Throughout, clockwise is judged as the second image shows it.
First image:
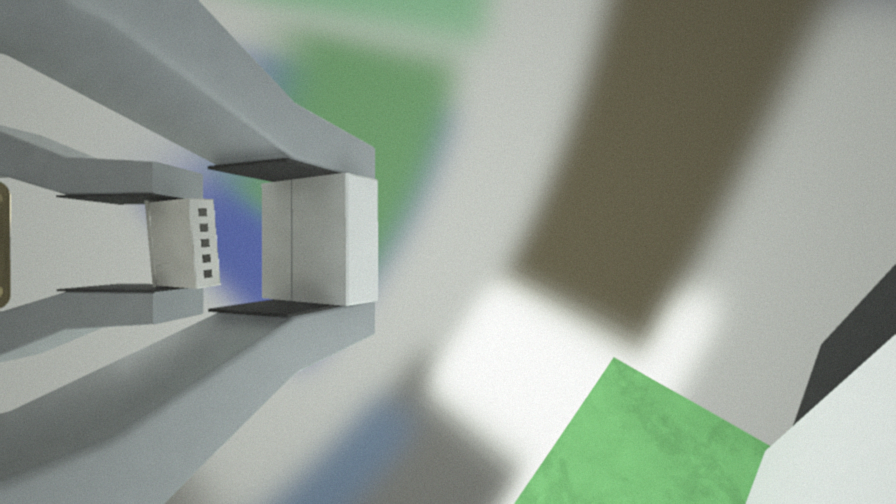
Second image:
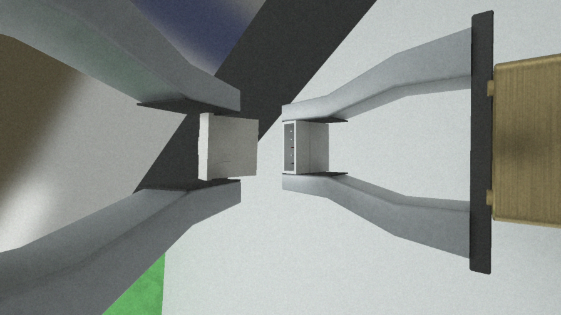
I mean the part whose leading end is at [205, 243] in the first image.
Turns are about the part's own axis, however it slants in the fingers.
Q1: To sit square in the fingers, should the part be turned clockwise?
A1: no

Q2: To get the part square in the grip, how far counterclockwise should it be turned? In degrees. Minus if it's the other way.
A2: 5
